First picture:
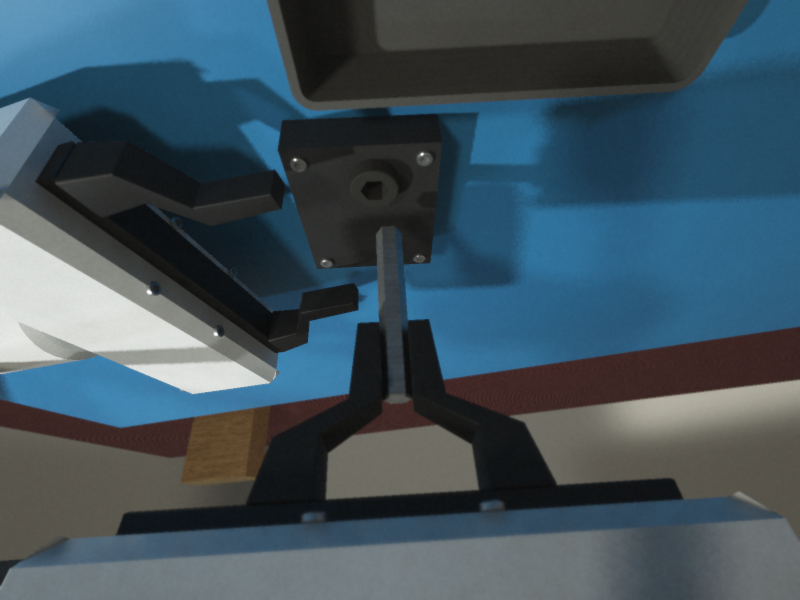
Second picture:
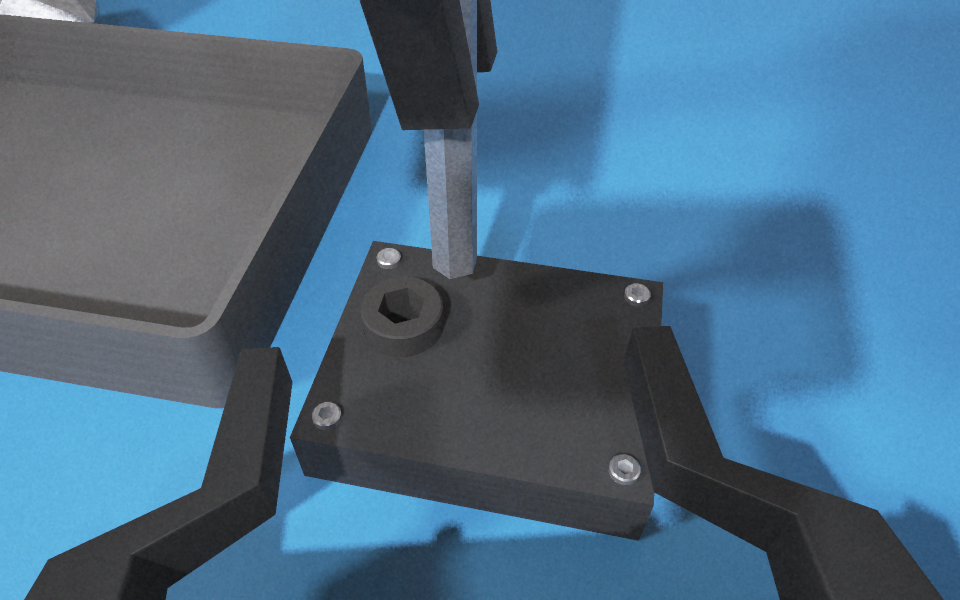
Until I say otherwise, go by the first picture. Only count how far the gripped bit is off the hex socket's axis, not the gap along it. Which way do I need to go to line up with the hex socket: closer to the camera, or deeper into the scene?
Closer to the camera.

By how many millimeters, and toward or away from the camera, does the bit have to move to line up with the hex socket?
10.4 mm toward the camera.

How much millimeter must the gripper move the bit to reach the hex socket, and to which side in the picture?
4.3 mm to the left

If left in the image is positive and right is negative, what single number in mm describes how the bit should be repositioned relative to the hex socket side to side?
+4.3 mm
